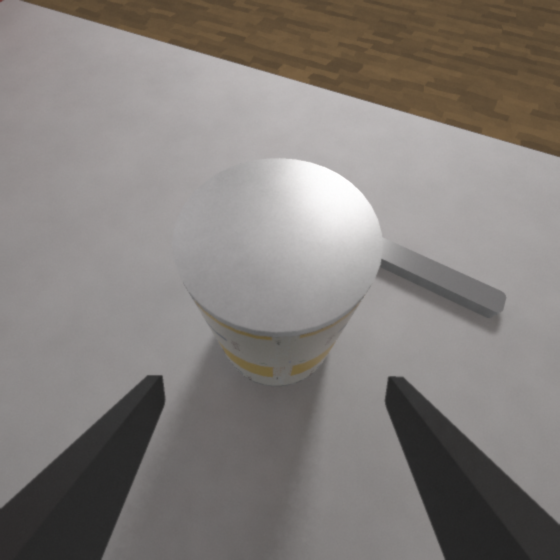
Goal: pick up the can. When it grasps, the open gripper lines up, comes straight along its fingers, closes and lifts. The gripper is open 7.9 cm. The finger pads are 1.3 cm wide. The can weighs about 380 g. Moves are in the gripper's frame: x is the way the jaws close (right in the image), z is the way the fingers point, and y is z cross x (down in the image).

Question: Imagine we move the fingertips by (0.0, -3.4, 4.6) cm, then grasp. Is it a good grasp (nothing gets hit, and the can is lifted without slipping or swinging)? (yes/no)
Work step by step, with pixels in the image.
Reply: Open fingertips: (191, 262) and (361, 263)
Their height above the table: 7.6 cm
Way in: clear.
The fingers overlap it by 5.4 cm from their tips.
Width at the pads: 7.3 cm
Once gripped, the pads press on it head-on.
Weight: about 380 g
Center of mass: (277, 295)
The pads can hold that.
Answer: yes

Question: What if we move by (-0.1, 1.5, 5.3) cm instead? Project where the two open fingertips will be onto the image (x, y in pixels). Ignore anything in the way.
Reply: (200, 348) and (348, 349)
